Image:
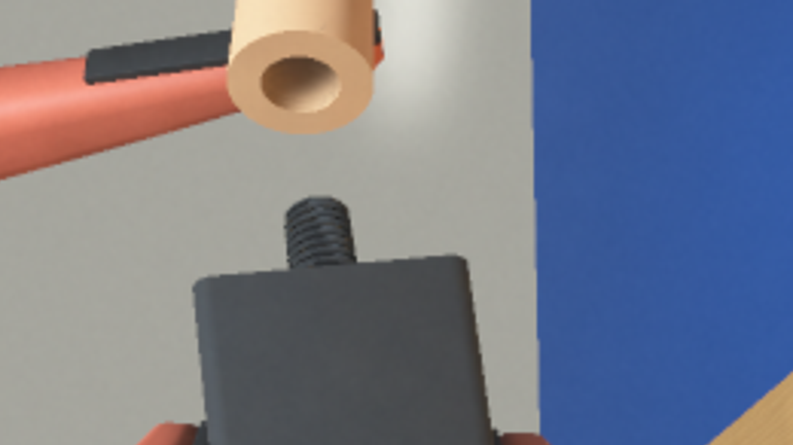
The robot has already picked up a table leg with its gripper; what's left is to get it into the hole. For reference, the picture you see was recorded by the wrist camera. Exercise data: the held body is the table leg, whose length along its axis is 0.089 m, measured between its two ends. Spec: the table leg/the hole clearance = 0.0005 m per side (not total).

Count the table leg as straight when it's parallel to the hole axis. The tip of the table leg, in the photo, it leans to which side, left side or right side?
left

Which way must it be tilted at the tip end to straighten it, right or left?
right

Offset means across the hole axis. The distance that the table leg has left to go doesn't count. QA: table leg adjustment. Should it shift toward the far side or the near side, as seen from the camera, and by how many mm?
Near side, 15.2 mm

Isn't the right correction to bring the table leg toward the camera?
Yes

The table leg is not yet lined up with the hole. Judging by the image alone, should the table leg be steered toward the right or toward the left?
Toward the left

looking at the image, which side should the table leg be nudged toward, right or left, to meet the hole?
left
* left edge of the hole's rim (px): (260, 82)
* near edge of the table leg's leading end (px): (317, 194)
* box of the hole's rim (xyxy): [260, 56, 339, 112]
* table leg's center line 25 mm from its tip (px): (340, 407)
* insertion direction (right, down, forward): [0.04, -0.74, 0.67]
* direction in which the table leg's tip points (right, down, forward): [-0.10, -0.74, 0.67]

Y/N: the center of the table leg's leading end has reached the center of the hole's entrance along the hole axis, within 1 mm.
no
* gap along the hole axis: 6.5 mm
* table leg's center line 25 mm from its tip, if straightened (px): (307, 408)
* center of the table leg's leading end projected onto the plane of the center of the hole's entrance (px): (318, 172)
